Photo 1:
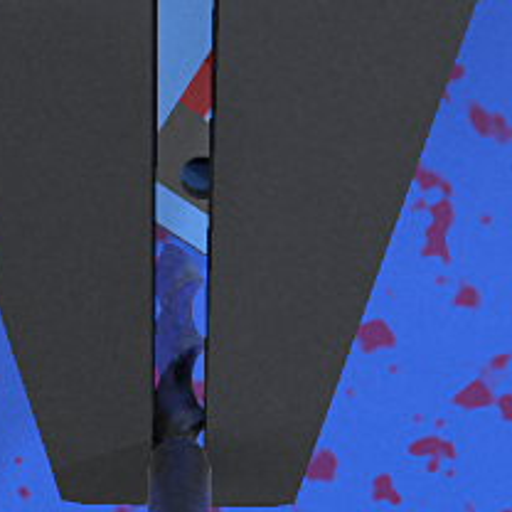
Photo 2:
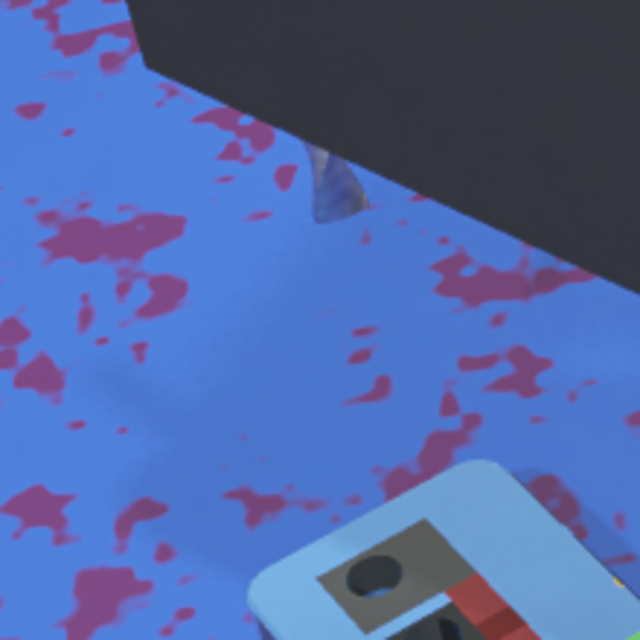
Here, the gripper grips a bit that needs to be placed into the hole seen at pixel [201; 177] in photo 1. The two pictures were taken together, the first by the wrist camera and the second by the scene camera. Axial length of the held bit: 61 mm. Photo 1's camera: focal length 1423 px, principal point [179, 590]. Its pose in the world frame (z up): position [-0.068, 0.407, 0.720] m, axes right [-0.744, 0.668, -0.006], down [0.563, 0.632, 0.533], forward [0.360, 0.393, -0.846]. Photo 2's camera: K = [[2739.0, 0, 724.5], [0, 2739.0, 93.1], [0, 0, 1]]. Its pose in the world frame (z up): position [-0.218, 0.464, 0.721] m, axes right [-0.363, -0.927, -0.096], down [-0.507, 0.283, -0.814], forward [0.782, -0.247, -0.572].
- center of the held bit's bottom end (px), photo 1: [180, 262]
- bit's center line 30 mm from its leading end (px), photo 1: [179, 436]
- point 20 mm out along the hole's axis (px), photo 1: [203, 230]
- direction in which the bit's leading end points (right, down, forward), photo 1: [0.00, -0.64, 0.77]
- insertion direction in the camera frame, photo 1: [0.01, -0.53, 0.85]
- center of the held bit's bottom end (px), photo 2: [342, 212]
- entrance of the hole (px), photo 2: [374, 576]
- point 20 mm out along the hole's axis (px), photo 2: [335, 409]
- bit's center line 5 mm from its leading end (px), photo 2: [324, 162]
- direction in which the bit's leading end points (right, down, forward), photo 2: [0.22, 0.82, 0.53]
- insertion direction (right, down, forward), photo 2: [0.10, 0.81, 0.57]
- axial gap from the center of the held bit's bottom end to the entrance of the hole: 40.3 mm
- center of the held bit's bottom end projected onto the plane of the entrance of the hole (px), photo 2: [420, 565]
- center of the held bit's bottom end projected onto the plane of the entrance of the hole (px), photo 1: [182, 148]

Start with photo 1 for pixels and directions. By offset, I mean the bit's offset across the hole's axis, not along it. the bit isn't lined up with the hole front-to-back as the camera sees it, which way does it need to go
back, away from the camera

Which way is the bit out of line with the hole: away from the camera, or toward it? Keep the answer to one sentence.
It is out of line toward the camera.

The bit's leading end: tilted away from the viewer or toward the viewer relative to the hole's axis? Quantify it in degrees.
toward, 7 deg

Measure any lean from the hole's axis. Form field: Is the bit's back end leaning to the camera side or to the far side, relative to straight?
The back end leans 7° to the far side.
